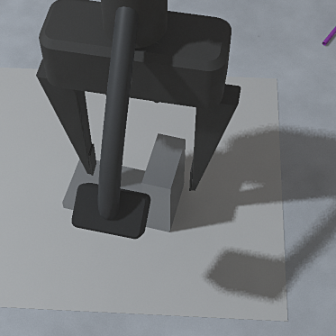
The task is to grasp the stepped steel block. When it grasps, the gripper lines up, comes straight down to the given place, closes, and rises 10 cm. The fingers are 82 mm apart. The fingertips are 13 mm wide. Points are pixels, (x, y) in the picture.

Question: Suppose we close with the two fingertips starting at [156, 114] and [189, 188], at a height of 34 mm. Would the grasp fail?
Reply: Yes.
